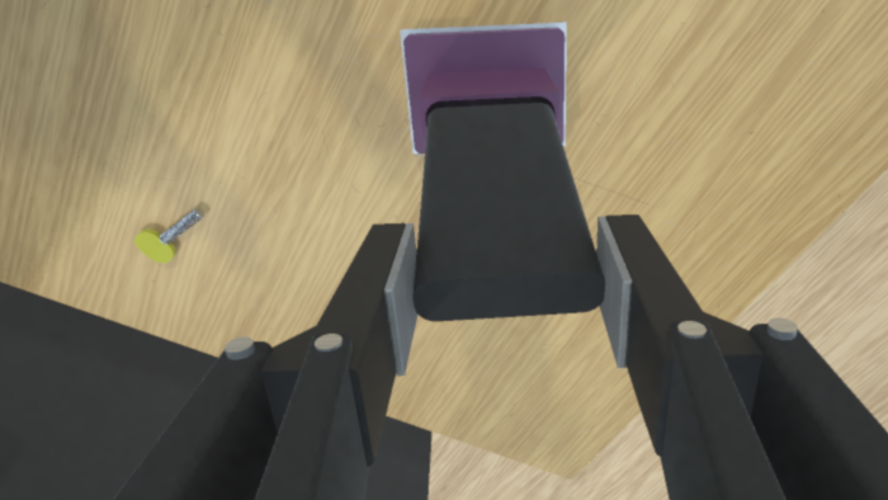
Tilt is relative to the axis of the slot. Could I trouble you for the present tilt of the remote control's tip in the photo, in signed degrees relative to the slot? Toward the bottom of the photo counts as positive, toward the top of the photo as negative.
-10.6°
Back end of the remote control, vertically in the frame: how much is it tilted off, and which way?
10.6°, down
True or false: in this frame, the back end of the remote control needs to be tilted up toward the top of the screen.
True
